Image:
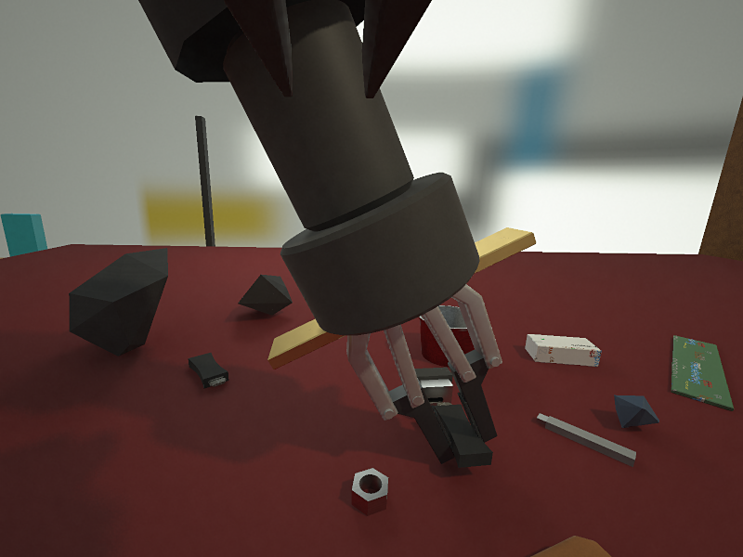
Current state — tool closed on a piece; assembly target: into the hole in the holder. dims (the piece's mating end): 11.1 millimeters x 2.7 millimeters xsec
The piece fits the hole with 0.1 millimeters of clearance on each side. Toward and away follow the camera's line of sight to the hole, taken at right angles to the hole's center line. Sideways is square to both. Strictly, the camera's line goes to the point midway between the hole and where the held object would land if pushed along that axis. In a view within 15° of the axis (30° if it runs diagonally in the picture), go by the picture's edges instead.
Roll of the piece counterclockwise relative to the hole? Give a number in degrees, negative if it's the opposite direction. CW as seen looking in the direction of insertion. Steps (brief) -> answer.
Across its tip, its midline runs from (436, 404) to (449, 403)
Matched to the hole, that would run from (436, 404) to (449, 403)
So it's rolled about 0°
Answer: 0
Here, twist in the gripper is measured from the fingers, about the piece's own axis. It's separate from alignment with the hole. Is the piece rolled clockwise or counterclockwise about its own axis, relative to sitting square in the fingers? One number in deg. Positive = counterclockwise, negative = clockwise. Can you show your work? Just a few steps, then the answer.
Across its tip, its midline runs from (436, 404) to (449, 403)
Square in the fingers, that would run from (437, 406) to (448, 401)
So it's rolled about 26° clockwise
Answer: -26
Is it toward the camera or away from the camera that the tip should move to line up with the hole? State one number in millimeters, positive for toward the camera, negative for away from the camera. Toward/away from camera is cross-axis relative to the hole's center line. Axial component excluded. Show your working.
Tip at (443, 403), hole at (434, 400)
Gap along the axis ≈ 4.2 mm
Pushed straight in, it lands at (440, 399)
Its miss has a component of 2.8 px away from the camera
Scale that way ≈ 1.32 px/mm
Offset = 2.8 / 1.32 = 2.1 mm
Answer: +2.1
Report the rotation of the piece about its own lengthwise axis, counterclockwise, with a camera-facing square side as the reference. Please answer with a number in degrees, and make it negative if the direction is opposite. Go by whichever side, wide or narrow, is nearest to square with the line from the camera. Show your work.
Across its tip, its midline runs from (436, 404) to (449, 403)
Square to the camera, that would run from (437, 407) to (448, 400)
So it's rolled about 31° clockwise
Answer: -31
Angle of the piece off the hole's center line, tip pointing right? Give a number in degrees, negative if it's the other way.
0
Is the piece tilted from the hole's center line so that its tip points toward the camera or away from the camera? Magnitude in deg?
0°
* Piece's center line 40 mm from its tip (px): (471, 451)
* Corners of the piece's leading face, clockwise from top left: (437, 402), (449, 402), (449, 404), (436, 405)
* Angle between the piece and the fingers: 90°
